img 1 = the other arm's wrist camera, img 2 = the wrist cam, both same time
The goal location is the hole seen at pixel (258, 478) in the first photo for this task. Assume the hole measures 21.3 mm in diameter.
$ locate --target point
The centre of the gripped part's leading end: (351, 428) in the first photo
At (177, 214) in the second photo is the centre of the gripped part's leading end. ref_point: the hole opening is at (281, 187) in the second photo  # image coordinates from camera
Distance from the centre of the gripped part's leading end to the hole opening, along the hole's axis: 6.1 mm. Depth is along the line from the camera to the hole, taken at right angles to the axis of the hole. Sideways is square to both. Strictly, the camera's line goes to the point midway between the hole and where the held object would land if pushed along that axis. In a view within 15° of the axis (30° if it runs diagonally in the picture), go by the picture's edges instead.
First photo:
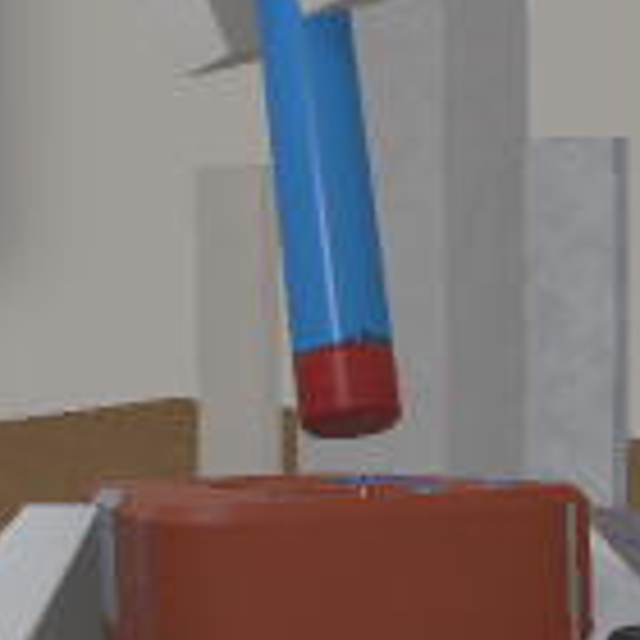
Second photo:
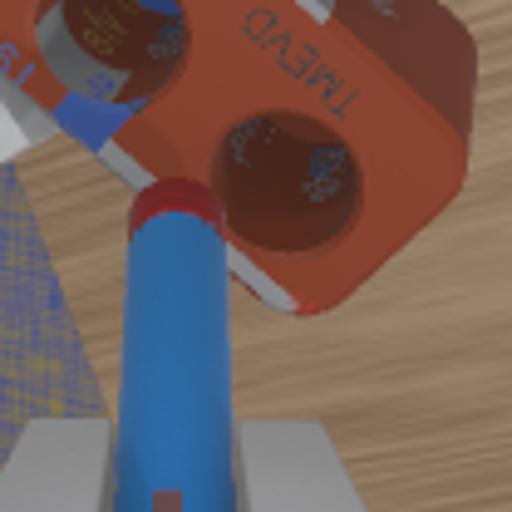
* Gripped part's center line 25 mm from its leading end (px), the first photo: (330, 247)
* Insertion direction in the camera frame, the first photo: [0.04, 1.00, -0.05]
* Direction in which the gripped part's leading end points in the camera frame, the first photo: [0.11, 0.95, -0.28]
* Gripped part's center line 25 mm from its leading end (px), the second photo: (176, 324)
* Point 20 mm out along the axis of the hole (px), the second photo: (258, 249)
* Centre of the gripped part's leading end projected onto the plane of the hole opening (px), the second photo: (185, 196)
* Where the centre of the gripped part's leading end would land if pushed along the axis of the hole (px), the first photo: (353, 475)
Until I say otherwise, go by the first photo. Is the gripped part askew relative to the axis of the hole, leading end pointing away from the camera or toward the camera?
Toward
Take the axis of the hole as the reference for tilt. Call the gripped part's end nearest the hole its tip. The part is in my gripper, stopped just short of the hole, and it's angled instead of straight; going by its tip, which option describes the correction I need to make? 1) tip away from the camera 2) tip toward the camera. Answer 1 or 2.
1
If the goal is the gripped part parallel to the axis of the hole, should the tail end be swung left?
No
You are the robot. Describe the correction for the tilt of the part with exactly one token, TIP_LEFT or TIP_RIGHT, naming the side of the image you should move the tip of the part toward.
TIP_LEFT
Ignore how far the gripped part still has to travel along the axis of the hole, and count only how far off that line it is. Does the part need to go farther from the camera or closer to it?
Farther from the camera, by 6.2 mm.
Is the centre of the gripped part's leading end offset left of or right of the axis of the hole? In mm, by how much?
Right, 12.4 mm
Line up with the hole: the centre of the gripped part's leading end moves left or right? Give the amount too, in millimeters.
Left, 12.4 mm
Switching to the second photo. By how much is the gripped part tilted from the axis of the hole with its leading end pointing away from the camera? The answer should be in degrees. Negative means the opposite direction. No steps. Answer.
-4
